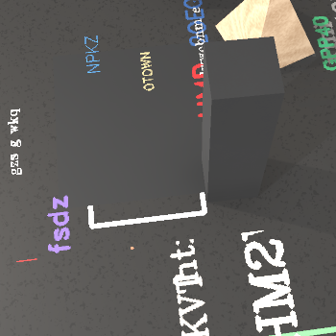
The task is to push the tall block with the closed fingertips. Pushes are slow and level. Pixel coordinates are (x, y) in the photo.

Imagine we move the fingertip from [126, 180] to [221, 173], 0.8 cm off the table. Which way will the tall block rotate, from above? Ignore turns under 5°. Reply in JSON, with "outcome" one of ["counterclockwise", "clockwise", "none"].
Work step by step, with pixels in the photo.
In the photo, it goes mostly right.
The center of mass is at [235, 132]. Projected to the push's height, it's at [230, 173].
The push's line passes through the center of mass.
Pushing right, through the center of mass, slides it with almost no turn.
Answer: {"outcome": "none"}
